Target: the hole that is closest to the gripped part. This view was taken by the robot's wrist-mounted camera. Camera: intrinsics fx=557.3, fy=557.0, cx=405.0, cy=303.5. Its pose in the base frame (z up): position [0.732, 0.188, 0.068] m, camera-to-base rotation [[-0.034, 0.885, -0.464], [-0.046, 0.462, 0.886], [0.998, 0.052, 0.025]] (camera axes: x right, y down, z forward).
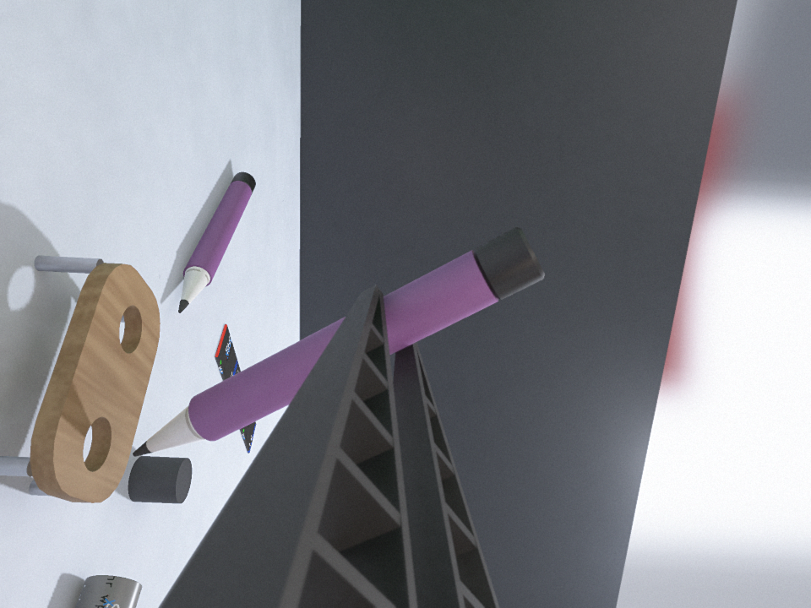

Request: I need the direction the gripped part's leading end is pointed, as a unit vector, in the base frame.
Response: [0.31, 0.46, -0.83]

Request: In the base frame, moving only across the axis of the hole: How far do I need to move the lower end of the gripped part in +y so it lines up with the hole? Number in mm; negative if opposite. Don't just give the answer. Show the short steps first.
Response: Move down in the image ≈ -2.6 mm, along [0.98, 0.20, 0.00]
Move away from the camera ≈ -8.0 mm, along [-0.20, 0.98, 0.00]
y: -2.6 × 0.2 + -8.0 × 0.98 = -8.4 mm
Answer: -8.4

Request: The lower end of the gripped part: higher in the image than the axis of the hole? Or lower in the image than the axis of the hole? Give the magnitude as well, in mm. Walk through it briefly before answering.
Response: Leading end at x=134, y=454, hole at x=98, y=444
Gap along the axis ≈ 8.2 mm
Pushed straight in, it lands at x=108, y=453
Its miss has a component of 8.8 px down in the image
Scale that way ≈ 3.33 px/mm
Offset = 8.8 / 3.33 = 2.6 mm
Answer: lower, 2.6 mm

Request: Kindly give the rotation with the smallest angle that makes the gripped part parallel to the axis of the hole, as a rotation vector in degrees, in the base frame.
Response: [-28, 19, 0]

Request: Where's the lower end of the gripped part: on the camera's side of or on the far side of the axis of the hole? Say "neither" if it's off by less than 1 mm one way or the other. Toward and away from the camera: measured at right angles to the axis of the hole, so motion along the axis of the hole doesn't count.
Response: far side

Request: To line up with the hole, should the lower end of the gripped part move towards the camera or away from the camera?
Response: towards

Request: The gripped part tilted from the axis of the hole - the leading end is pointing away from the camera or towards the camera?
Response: away

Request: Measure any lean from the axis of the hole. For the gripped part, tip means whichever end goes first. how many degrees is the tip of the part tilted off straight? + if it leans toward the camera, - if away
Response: -25°

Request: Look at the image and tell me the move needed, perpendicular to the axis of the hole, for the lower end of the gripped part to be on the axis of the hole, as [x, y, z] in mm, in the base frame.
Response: [-0.9, -8.4, 0.0]

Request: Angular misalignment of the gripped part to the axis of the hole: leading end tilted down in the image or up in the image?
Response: down

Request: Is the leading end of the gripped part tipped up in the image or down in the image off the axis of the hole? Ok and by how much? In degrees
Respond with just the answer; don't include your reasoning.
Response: down, 24 degrees
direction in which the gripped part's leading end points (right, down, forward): [-0.86, 0.45, 0.24]
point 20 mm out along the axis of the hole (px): x=163, y=446
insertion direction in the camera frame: [-1.00, -0.05, -0.02]
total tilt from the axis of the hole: 34 degrees
